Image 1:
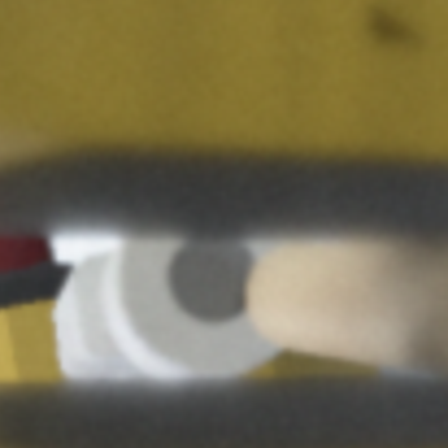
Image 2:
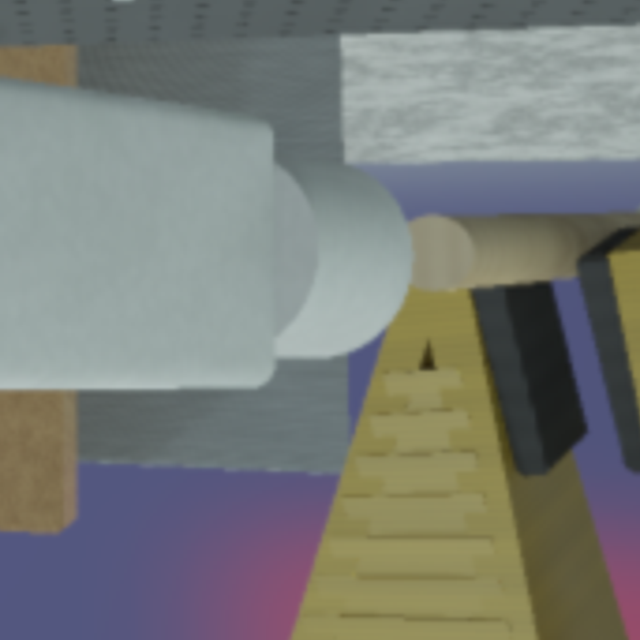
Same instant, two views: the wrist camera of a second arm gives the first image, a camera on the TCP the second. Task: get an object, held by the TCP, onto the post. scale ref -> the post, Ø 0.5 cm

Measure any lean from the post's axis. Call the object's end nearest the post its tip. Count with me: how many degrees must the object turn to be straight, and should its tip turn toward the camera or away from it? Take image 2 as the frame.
7 degrees, away from the camera.
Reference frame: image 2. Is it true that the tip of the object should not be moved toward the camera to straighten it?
Yes
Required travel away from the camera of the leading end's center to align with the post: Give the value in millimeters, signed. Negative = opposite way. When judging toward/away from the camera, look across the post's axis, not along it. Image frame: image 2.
0.8
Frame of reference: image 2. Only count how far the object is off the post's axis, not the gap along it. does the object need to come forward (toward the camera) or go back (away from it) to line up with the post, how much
back, 0.8 mm
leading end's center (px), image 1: (213, 277)
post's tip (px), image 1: (298, 296)
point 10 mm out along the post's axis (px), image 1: (251, 293)
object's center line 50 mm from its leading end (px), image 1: (138, 343)
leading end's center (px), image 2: (315, 258)
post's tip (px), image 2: (432, 253)
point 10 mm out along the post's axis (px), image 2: (371, 256)
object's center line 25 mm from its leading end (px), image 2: (36, 238)
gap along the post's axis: 20.0 mm
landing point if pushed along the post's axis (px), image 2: (445, 251)
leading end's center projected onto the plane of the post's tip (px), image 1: (299, 280)
